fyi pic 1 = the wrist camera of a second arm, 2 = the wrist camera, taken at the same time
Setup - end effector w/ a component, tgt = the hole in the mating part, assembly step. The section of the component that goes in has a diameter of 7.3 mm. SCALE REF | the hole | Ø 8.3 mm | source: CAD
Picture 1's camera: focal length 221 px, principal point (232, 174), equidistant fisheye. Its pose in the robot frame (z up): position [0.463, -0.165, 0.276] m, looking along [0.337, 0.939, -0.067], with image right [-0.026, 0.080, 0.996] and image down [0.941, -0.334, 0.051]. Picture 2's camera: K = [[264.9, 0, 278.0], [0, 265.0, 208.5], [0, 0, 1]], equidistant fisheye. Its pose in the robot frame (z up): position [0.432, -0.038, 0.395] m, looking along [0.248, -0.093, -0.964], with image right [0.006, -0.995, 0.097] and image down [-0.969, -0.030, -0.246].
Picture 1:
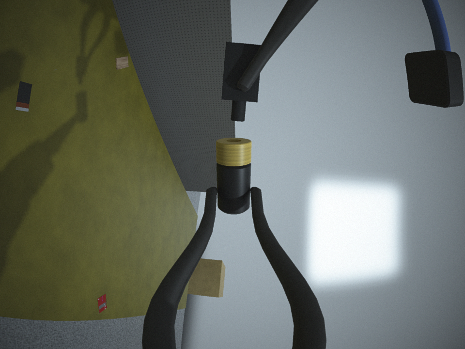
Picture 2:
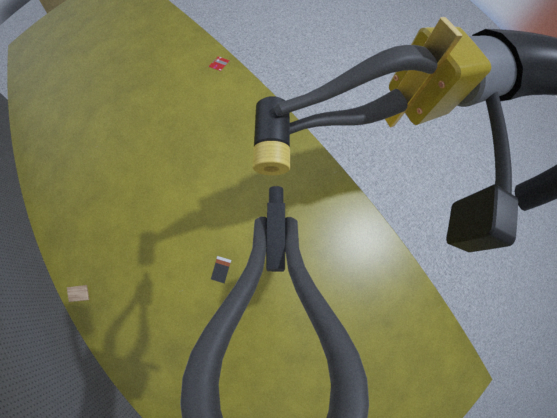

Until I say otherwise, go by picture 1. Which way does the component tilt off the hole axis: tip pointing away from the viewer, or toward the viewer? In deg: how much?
0 degrees

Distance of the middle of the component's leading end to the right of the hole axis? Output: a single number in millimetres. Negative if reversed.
2.0

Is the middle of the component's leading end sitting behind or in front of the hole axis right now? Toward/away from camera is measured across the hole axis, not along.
in front

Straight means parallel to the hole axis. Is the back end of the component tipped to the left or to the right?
right
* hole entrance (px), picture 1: (233, 140)
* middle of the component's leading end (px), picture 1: (237, 120)
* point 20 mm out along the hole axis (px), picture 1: (233, 104)
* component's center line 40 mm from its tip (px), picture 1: (243, 46)
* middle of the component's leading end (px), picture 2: (276, 188)
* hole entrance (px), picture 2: (271, 169)
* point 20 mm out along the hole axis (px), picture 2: (270, 206)
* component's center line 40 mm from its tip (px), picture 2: (275, 268)
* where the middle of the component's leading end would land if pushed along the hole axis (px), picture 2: (276, 167)
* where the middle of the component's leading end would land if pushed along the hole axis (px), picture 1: (237, 141)

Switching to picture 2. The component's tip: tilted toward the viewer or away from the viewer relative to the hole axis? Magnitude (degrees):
away, 4 degrees

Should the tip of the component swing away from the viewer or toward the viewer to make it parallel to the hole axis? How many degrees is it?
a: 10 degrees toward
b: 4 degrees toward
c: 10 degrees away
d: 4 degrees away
b
